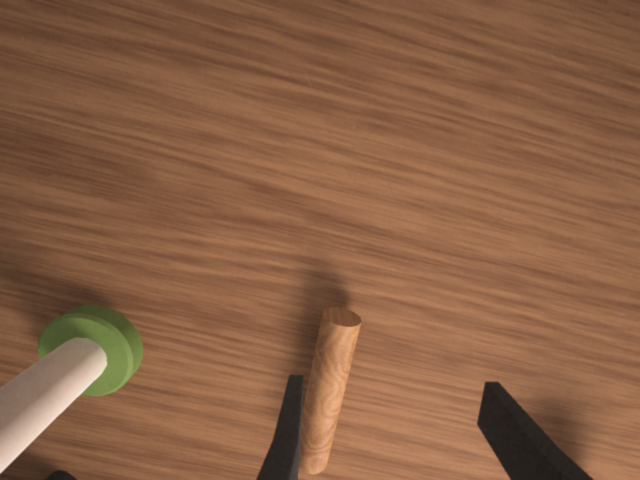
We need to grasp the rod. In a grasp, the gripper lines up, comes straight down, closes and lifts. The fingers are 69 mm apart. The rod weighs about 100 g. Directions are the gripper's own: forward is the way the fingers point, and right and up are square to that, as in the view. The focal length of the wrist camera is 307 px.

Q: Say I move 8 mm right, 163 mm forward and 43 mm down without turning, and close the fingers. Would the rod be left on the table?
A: Yes
